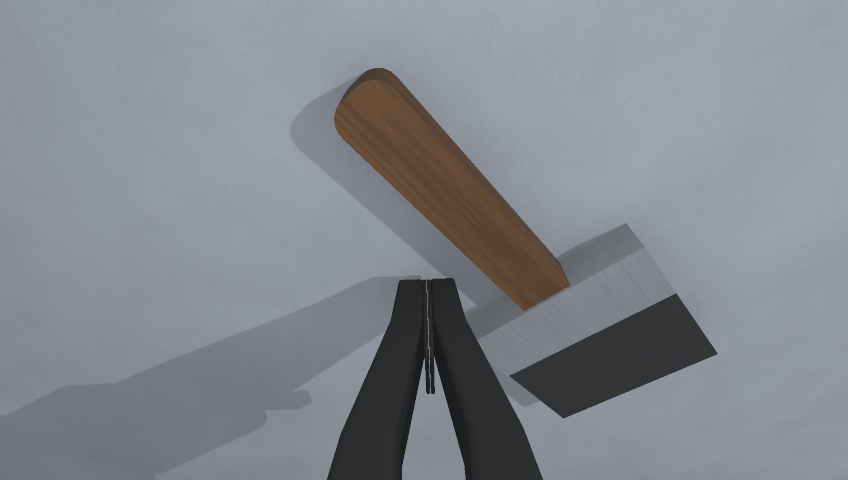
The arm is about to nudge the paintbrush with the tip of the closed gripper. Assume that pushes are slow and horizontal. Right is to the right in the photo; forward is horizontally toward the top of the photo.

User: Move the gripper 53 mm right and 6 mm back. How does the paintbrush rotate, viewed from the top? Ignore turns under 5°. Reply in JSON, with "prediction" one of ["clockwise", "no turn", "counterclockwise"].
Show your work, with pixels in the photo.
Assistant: The push goes from (427, 298) to (574, 308).
In the photo, it goes mostly right.
The center of mass is at (557, 302). Projected to the push's height, it's at (559, 307).
The push's line passes through the center of mass.
Pushing right, through the center of mass, slides it with almost no turn.
Answer: {"prediction": "no turn"}
